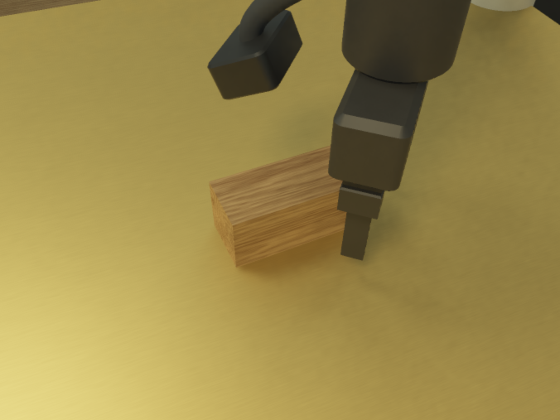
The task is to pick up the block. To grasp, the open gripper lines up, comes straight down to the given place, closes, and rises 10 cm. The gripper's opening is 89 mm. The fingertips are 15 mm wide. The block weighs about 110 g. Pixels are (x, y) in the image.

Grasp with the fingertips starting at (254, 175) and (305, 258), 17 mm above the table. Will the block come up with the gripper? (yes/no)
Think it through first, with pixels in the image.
Way in: clear.
The fingers overlap it by 27 mm from their tips.
Width at the pads: 43 mm
Once gripped, the pads press on it head-on.
Weight: about 110 g
Center of mass: (286, 204), 7 mm horizontally from the middle of where it's gripped
The pads can hold that.
Answer: yes
